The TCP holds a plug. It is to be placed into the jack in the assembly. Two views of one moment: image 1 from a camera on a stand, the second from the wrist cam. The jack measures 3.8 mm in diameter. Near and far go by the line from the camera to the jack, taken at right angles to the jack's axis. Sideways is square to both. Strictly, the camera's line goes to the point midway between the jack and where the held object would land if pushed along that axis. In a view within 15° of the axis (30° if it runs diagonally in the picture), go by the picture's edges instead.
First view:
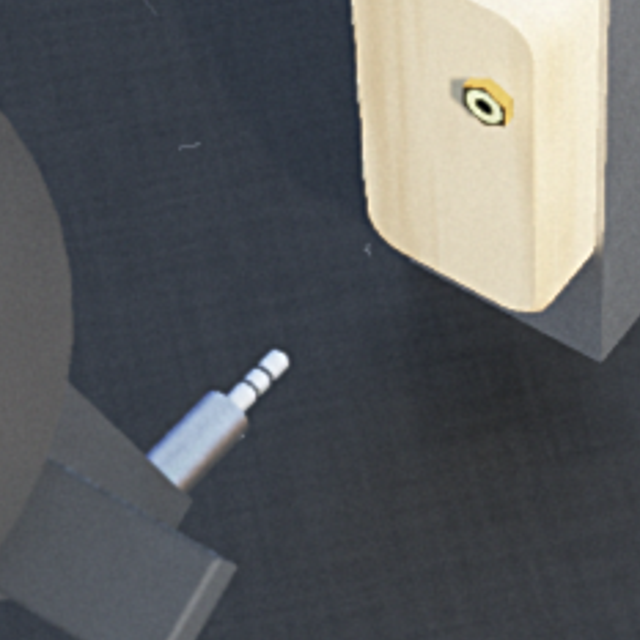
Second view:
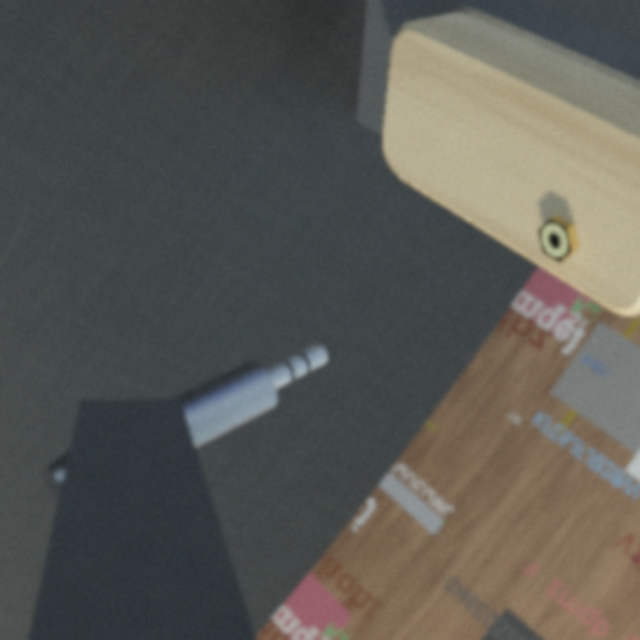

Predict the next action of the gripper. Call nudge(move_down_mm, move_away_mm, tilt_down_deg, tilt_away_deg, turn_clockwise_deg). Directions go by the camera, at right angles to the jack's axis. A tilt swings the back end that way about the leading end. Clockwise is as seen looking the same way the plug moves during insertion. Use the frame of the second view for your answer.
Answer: nudge(-2.3, -2.0, -4, 4, 0)
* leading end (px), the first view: [281, 357]
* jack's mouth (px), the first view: [483, 106]
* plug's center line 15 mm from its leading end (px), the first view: [221, 417]
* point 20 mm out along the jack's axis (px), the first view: [414, 184]
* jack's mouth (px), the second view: [554, 240]
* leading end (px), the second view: [322, 352]
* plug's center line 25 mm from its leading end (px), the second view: [206, 411]
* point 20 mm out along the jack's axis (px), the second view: [487, 269]
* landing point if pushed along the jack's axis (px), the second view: [552, 253]
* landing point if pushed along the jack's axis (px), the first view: [499, 113]
